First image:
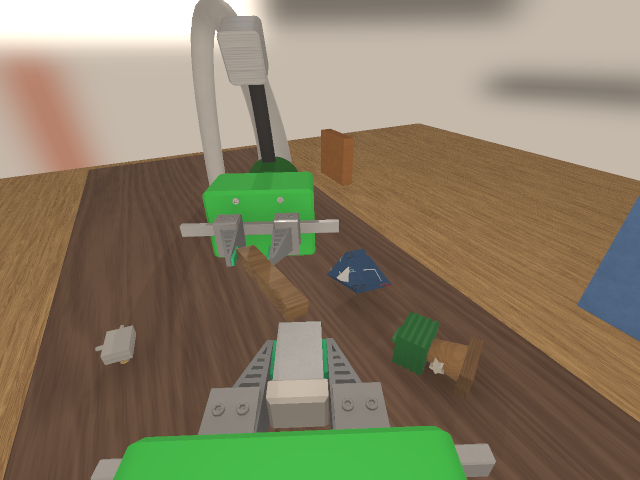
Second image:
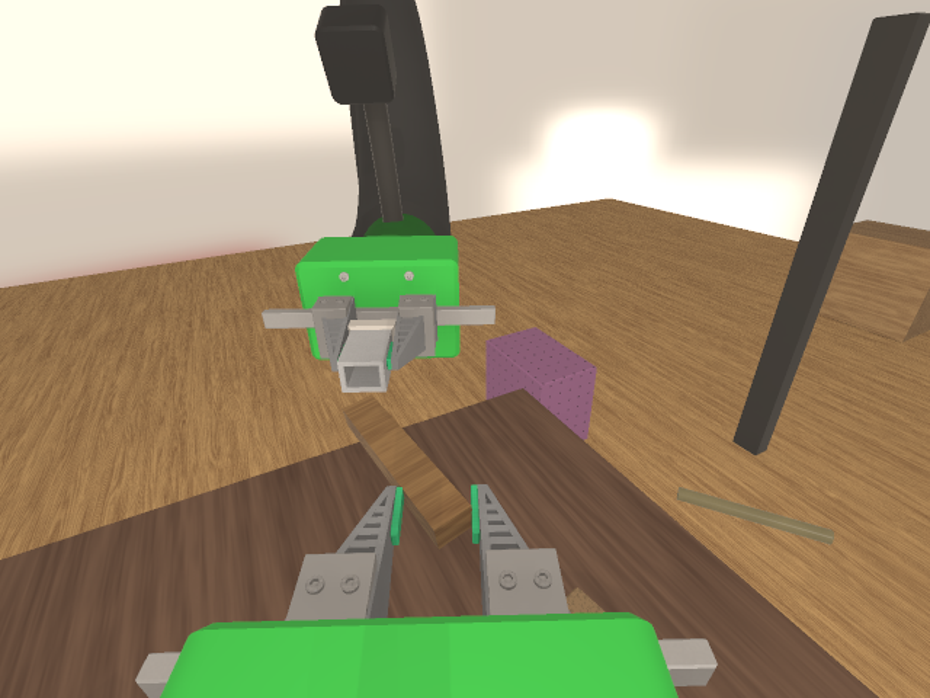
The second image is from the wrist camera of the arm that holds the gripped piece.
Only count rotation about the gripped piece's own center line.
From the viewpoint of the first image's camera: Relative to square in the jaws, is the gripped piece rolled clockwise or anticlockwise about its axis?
Clockwise
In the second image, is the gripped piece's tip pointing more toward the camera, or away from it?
Away
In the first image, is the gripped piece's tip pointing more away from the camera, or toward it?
Toward
